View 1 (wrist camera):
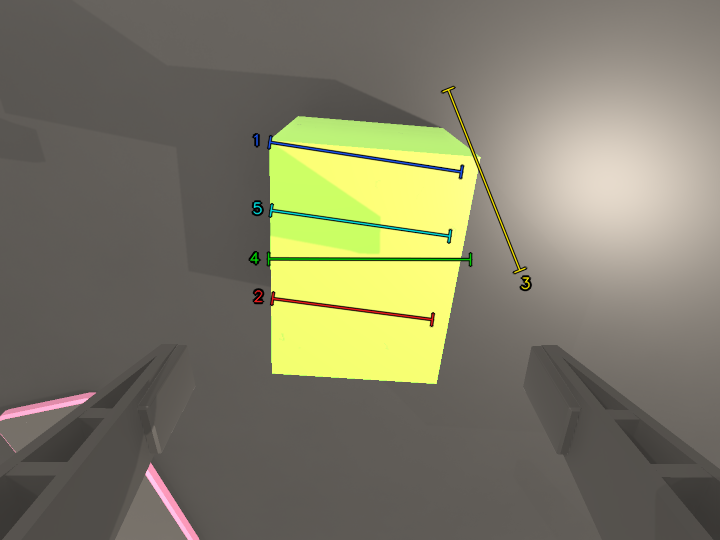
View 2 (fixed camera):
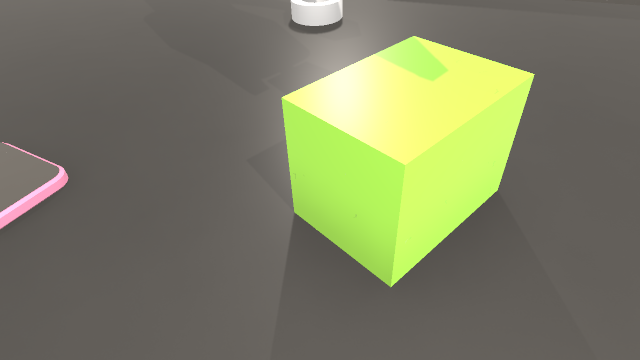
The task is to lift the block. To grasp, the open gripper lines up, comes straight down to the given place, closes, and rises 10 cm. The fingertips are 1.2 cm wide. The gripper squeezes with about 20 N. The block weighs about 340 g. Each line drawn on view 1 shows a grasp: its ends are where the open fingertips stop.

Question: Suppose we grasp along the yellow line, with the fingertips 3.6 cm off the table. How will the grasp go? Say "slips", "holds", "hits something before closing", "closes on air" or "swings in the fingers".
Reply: slips
